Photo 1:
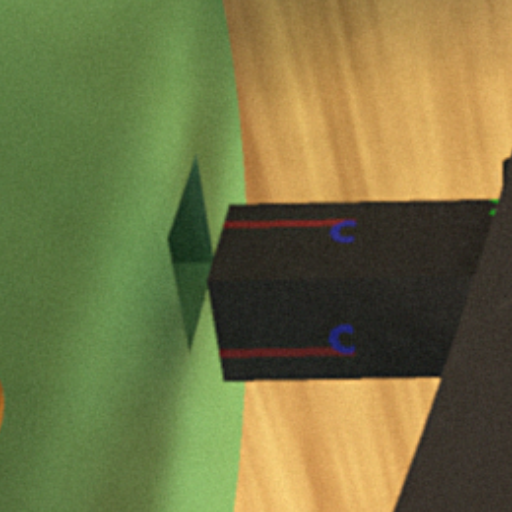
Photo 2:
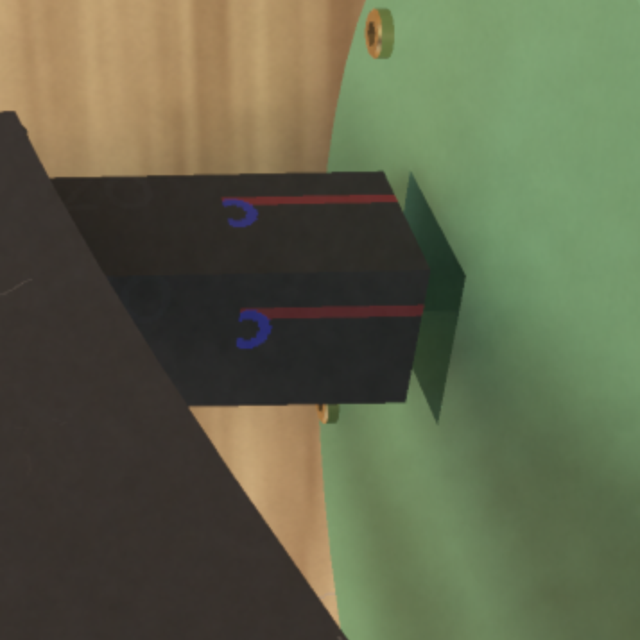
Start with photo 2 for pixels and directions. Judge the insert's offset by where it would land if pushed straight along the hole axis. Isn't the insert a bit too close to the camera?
Yes

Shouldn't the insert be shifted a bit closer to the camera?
No

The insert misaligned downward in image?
No
